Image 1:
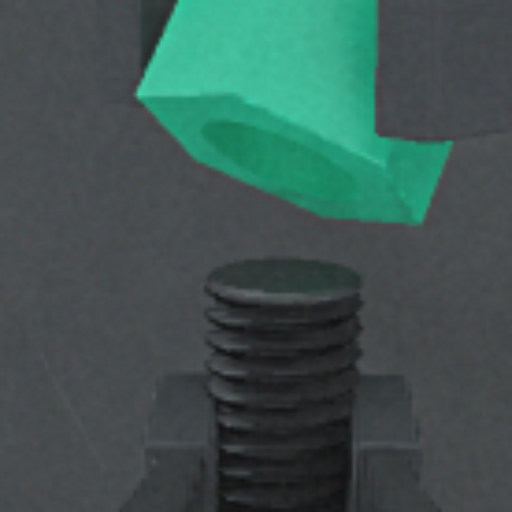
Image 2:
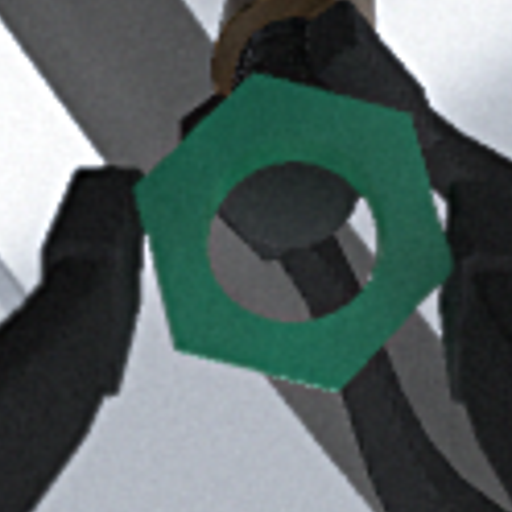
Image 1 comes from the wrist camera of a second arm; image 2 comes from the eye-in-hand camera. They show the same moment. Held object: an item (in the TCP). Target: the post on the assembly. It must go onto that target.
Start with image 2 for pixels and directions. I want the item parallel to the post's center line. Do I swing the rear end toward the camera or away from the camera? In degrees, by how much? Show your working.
Leading end at [293, 244]
10 mm back along its center line: [294, 235]
If it were straight, that would be at [291, 283]
The difference has a component of 41.7 px toward the camera
At about 7.67 px/mm, that's 41.7 / 7.67 = 5.4 mm
Its rear end leans asin(5.4 / 10) = 33° that way, so its leading end points away from the camera
Answer: 33° away
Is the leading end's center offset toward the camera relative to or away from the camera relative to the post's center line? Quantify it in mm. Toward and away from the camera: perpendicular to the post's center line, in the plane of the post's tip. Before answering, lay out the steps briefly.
Image 2: leading end at [293, 244], post at [290, 184]
Image 1: leading end at [281, 162], post at [284, 274]
Let g be the gap along the axis, d the offset away from image 2's camera, and s the offset to the right in image 2
s ≈ 0.8 mm
In image 2 it looks 7.4 mm out along the axis: 0.42 g + 0.91 d = 7.4
In image 1 it looks 13.3 mm out along the axis: 0.97 g - 0.18 d - 0.16 s = 13.3
Solving: g = 14.1 mm, d = 1.6 mm
Answer: 1.6 mm away
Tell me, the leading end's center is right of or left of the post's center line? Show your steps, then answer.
Leading end at [293, 244], post at [290, 184]
Gap along the axis ≈ 14.2 mm
Pushed straight on, it lands at [295, 195]
Its miss has a component of 6.3 px right
Scale that way ≈ 7.59 px/mm
Offset = 6.3 / 7.59 = 0.8 mm
Answer: Right
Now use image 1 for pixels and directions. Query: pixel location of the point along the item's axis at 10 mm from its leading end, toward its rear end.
[312, 89]
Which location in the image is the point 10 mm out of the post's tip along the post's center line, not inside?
[285, 194]
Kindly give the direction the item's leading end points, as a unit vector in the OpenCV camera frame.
[-0.35, 0.91, -0.22]
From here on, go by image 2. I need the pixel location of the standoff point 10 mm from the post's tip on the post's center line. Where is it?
[288, 217]
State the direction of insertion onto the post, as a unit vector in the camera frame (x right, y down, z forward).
[-0.09, -0.33, 0.94]
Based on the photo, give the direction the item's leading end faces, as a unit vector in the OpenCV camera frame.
[-0.13, 0.24, 0.96]
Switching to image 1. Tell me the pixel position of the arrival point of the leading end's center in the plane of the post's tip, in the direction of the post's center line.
[280, 278]
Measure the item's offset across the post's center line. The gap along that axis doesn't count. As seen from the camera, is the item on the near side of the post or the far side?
near
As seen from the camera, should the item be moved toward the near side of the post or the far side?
far
